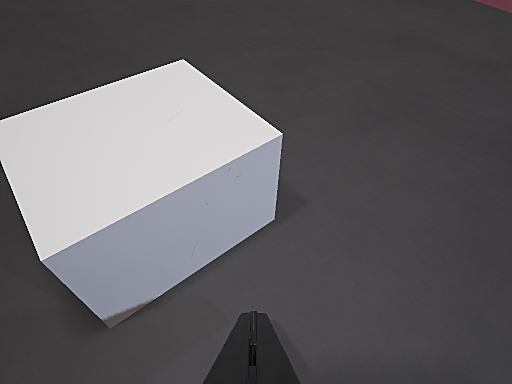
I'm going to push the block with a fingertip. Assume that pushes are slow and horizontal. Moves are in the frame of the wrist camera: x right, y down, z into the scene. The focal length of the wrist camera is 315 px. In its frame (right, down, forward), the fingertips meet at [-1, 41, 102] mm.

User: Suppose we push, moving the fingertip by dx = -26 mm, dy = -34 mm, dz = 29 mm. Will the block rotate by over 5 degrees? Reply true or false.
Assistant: true

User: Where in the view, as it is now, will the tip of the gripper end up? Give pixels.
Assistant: [191, 210]

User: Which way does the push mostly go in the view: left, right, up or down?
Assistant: up

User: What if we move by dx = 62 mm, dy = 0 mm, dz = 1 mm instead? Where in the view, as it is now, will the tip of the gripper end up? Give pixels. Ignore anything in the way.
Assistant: [442, 318]

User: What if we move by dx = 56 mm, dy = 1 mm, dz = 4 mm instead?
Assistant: [419, 318]

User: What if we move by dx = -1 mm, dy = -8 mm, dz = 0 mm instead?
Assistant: [249, 296]

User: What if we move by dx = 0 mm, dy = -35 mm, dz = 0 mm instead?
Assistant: [253, 212]

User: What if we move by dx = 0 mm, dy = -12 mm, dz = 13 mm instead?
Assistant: [253, 273]
